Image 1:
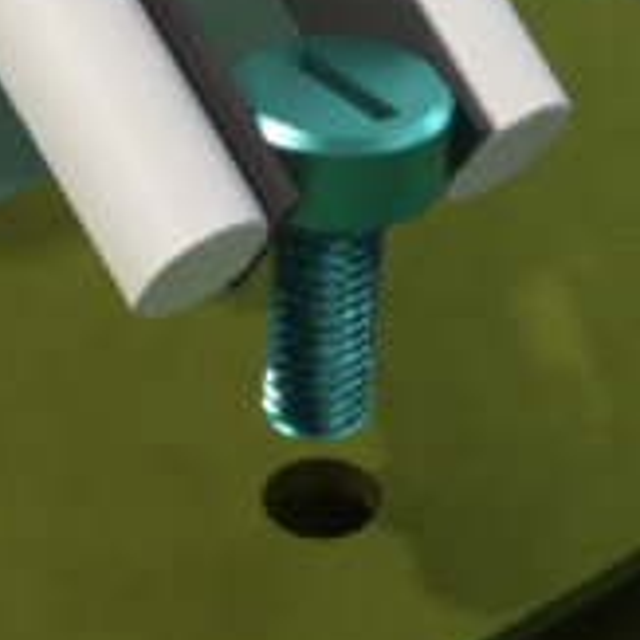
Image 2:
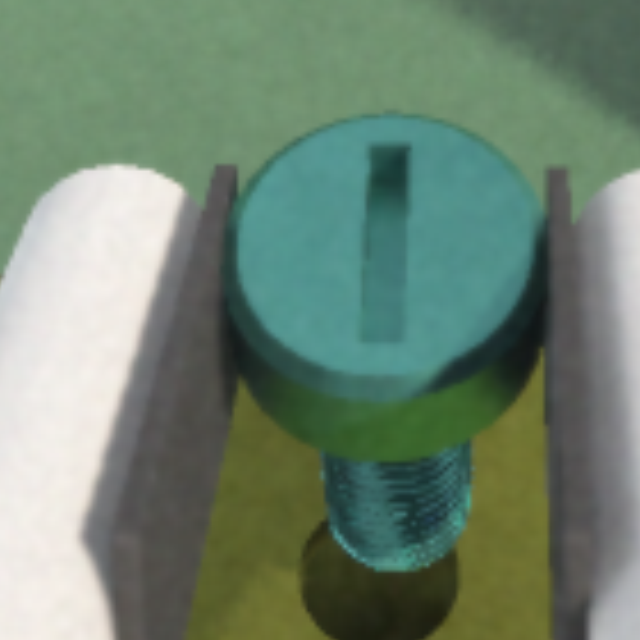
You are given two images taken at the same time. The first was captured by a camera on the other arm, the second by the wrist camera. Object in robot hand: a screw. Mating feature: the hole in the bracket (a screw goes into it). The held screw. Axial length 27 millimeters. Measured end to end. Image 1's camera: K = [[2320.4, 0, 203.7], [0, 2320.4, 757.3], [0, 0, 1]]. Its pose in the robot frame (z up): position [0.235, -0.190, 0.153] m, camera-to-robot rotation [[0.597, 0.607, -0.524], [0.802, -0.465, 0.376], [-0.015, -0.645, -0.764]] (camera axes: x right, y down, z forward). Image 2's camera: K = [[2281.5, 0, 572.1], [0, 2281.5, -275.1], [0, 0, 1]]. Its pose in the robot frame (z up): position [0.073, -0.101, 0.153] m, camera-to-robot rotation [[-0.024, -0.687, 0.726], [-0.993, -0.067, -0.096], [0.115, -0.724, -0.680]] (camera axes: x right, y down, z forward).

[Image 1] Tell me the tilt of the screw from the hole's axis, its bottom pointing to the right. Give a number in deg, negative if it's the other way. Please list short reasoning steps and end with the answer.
Bottom at (314, 412)
20 mm back along its center line: (333, 175)
If it were straight, that would be at (321, 189)
The difference has a component of 11.5 px to the right
At about 14.67 px/mm, that's 11.5 / 14.67 = 0.8 mm
Its top leans asin(0.8 / 20) = 2° that way, so its bottom points to the left
Answer: -2
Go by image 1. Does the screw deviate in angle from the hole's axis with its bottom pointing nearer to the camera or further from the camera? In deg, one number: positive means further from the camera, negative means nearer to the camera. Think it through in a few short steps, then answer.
If it were straight, the screw would be seen about 49° from end-on
It's seen about 54° from end-on
Its top leans 54 - 49 = 5° further from the camera, so its bottom points nearer to the camera
Answer: -5
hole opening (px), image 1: (321, 497)
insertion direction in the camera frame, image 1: [0.02, 0.64, 0.76]
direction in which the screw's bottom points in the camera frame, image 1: [-0.03, 0.71, 0.71]
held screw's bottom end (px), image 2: (399, 504)
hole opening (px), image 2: (379, 573)
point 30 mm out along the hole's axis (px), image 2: (415, 280)
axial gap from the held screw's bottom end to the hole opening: 8.8 mm
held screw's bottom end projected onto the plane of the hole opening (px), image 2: (389, 580)
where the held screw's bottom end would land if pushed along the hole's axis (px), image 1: (312, 498)
